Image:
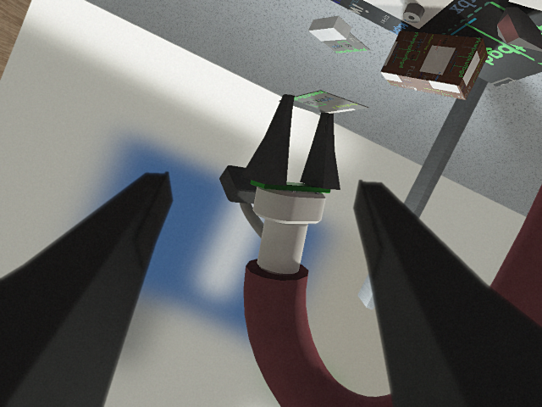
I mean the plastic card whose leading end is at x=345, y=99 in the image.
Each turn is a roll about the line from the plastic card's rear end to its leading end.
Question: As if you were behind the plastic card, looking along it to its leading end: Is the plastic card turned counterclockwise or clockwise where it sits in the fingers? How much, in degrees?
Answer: counterclockwise, 6°
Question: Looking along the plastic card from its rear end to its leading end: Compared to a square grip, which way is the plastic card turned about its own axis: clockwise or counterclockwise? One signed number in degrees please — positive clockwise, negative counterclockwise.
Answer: -6
